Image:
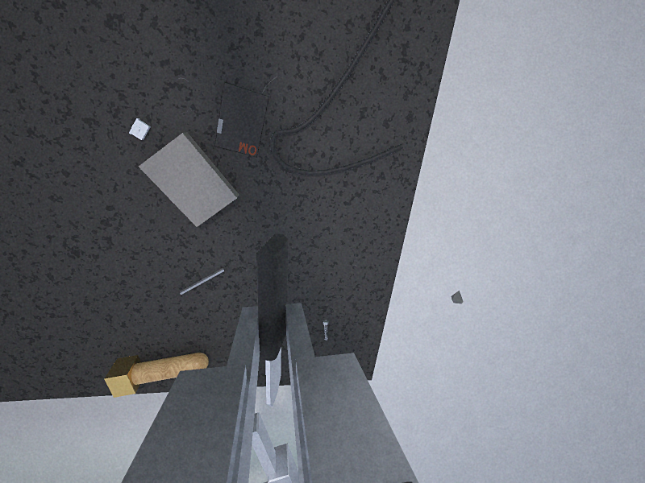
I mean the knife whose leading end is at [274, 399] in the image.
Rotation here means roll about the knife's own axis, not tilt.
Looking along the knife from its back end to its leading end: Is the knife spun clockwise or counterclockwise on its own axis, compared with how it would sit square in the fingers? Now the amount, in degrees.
clockwise, 18°
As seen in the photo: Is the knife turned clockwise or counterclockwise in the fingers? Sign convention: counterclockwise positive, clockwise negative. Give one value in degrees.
-18
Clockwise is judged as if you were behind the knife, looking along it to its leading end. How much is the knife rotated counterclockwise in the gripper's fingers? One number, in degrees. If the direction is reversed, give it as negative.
-18
